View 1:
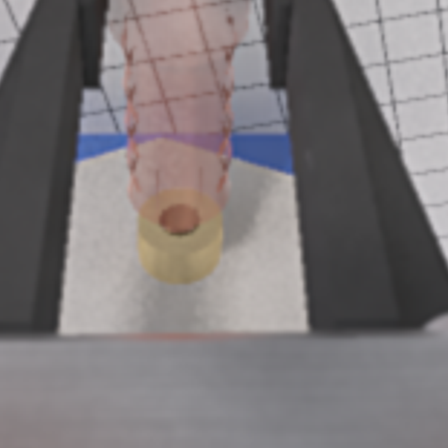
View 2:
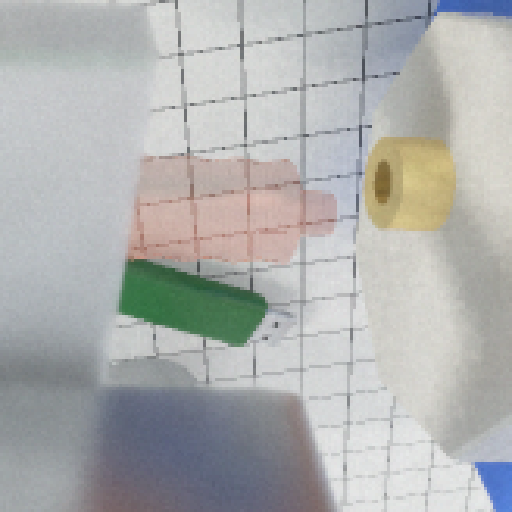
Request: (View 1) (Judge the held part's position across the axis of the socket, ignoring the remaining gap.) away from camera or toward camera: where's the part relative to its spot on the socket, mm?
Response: toward camera, 7 mm
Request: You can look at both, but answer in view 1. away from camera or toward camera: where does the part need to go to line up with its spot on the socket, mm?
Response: away from camera, 7 mm
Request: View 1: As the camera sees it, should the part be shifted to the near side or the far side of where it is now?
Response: the far side
